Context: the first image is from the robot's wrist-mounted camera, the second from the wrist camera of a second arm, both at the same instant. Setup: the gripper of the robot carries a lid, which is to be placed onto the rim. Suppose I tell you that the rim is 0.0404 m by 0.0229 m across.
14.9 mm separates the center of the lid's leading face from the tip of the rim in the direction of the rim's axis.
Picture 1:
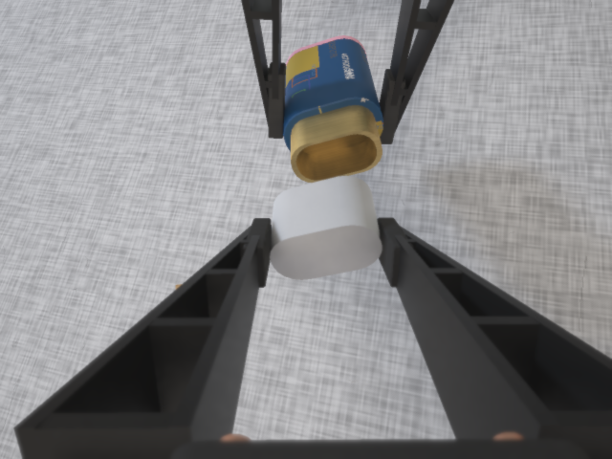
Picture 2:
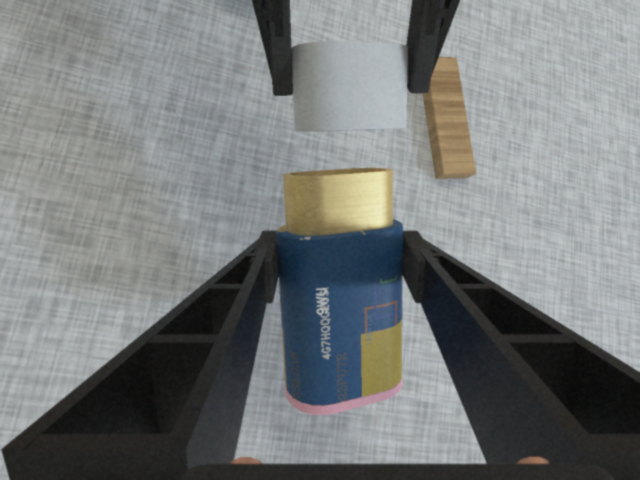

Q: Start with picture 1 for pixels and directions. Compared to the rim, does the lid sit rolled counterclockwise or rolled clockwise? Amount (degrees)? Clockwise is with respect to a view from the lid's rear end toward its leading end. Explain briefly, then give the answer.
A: Across its leading end, its midline runs from [275, 215] to [371, 192]
Matched to the rim, that would run from [275, 215] to [371, 192]
So it's rolled about 0°
Final answer: 0°
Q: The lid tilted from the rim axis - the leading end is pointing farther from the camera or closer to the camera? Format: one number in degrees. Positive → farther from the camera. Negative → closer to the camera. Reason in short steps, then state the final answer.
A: Leading end at [322, 204]
20 mm back along its center line: [324, 237]
If it were straight, that would be at [324, 238]
The difference has a component of 1.4 px closer to the camera
At about 1.63 px/mm, that's 1.4 / 1.63 = 0.9 mm
Its rear end leans asin(0.9 / 20) = 3° that way, so its leading end points farther from the camera
Final answer: +3
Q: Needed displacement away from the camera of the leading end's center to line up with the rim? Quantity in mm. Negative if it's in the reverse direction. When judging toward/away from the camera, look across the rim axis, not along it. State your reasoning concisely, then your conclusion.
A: Picture 1: leading end at [322, 204], rim at [336, 158]
Picture 2: leading end at [350, 129], rim at [338, 171]
Let g be the gap along the axis, d the offset away from picture 1's camera, and s the offset to the right in picture 1
s ≈ -7.8 mm
In picture 1 it looks 19.0 mm out along the axis: 0.62 g + 0.79 d + 0.03 s = 19.0
In picture 2 it looks 16.0 mm out along the axis: 1.0 g + 0.08 d - 0.02 s = 16.0
Solving: g = 14.8 mm, d = 12.7 mm
Final answer: -12.7
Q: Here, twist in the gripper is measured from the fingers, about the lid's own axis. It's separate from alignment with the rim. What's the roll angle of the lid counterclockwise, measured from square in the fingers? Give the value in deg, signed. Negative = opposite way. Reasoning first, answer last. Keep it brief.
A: Across its leading end, its midline runs from [275, 215] to [371, 192]
Square in the fingers, that would run from [272, 204] to [372, 203]
So it's rolled about 17° counterclockwise
Final answer: +17
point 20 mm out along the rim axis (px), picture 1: [339, 188]
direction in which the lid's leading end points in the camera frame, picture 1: [-0.01, -0.69, 0.72]
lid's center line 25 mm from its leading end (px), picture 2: [350, 60]
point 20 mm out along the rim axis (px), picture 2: [337, 114]
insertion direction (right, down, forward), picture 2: [0.04, 0.98, 0.21]
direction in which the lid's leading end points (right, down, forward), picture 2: [0.02, 0.97, 0.25]
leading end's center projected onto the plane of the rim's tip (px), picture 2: [351, 168]
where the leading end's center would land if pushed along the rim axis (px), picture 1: [320, 181]
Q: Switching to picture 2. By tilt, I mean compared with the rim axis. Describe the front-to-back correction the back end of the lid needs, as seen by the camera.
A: Leaning away from the camera
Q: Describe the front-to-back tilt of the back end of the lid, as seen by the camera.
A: Leaning toward the camera
